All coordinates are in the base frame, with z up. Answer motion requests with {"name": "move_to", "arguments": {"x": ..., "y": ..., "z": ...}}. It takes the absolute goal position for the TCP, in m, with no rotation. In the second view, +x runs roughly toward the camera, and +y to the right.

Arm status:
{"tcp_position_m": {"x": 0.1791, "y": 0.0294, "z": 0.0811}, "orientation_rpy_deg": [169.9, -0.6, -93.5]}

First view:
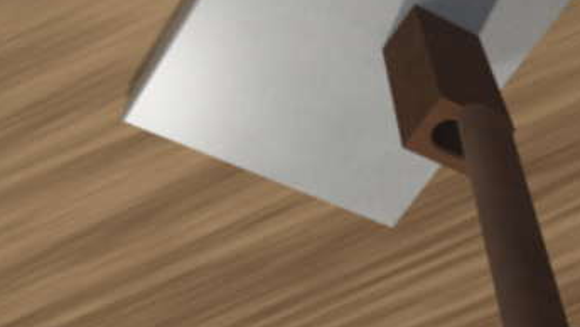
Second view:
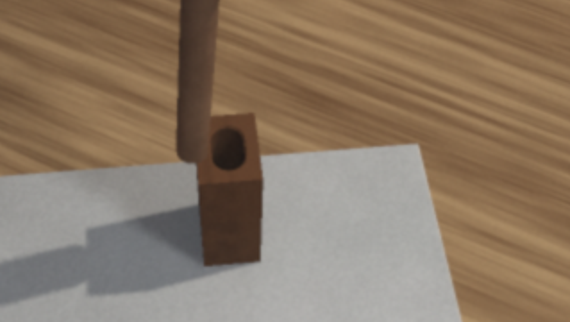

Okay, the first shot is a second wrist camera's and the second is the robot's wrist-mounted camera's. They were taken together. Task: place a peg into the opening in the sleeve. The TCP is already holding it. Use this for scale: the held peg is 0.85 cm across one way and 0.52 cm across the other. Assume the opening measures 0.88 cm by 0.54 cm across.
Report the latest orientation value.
[169.9, -0.6, -93.5]
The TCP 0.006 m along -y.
{"name": "move_to", "arguments": {"x": 0.1791, "y": 0.0234, "z": 0.0811}}
